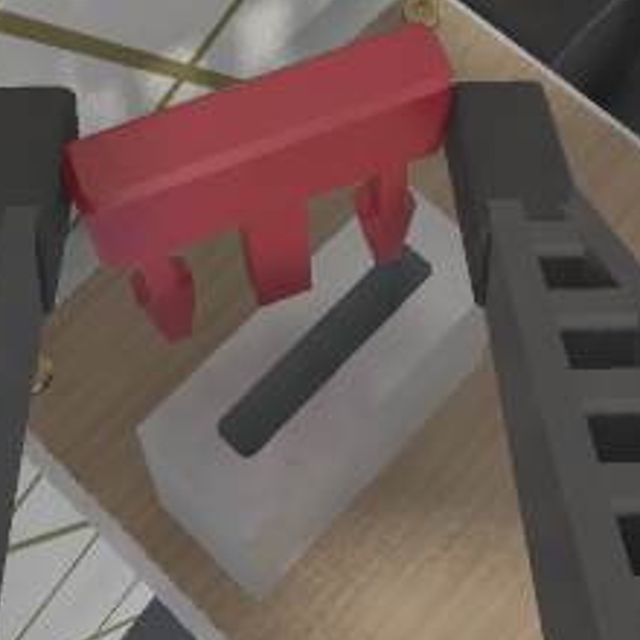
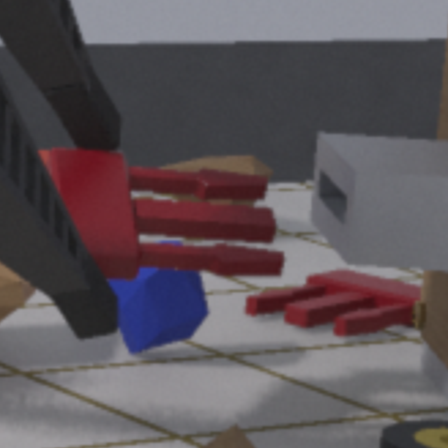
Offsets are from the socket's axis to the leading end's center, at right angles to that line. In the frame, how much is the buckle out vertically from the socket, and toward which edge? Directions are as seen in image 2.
6.7 mm, toward the bottom edge

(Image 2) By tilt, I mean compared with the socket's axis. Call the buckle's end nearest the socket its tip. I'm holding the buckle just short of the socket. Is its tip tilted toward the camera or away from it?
Away from the camera.

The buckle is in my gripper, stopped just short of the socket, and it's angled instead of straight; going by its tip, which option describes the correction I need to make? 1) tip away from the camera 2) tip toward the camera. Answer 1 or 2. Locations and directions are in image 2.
2
